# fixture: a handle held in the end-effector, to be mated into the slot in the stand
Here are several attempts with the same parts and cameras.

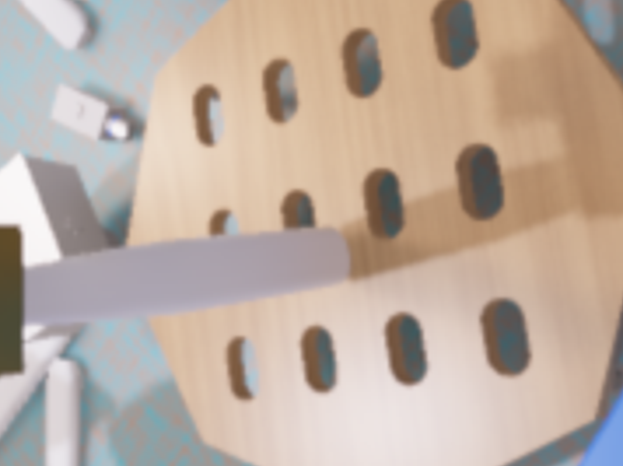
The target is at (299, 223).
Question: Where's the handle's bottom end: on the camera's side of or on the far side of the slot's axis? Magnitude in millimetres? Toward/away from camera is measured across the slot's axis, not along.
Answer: 11 mm to the camera's side

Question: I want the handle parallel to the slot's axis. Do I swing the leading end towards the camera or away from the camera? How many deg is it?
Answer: 2.0° towards

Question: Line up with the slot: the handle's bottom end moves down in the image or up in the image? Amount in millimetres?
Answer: 7 mm up
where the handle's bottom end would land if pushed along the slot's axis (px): (342, 254)

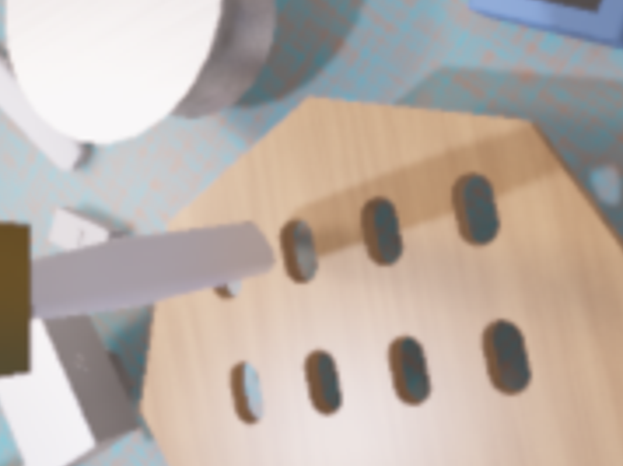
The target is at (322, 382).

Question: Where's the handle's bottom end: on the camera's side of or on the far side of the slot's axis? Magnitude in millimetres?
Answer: 6 mm to the far side

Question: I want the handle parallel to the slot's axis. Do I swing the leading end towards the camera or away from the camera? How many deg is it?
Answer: 8.0° towards

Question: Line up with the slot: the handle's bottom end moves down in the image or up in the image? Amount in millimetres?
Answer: 33 mm down
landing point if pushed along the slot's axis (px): (281, 245)
